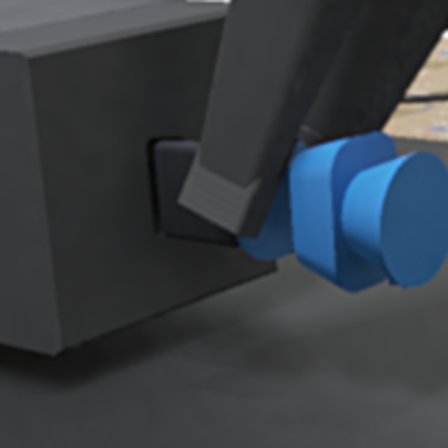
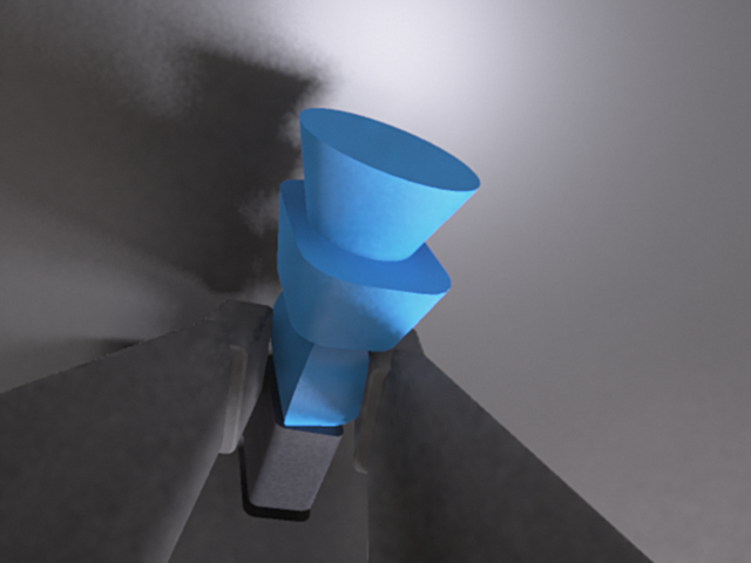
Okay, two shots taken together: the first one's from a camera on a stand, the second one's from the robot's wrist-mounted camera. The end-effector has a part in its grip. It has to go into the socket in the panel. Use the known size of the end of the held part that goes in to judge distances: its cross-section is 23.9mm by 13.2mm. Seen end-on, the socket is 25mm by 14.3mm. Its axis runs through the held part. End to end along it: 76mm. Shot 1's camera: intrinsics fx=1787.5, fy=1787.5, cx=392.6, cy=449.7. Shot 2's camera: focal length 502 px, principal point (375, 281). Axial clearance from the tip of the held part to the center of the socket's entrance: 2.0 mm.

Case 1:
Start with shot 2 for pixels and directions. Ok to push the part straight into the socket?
Yes. It's lined up and straight, so slide it straight in.
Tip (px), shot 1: (175, 185)
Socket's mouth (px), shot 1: (169, 183)
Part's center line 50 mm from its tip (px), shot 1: (330, 207)
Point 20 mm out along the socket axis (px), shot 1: (229, 191)
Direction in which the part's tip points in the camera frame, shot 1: [-0.80, -0.19, 0.57]
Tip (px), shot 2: (274, 465)
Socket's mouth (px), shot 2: (272, 471)
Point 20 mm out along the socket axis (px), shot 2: (295, 409)
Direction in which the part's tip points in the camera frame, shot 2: [-0.33, 0.82, 0.46]
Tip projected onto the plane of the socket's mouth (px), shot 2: (271, 471)
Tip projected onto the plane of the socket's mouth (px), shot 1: (169, 184)
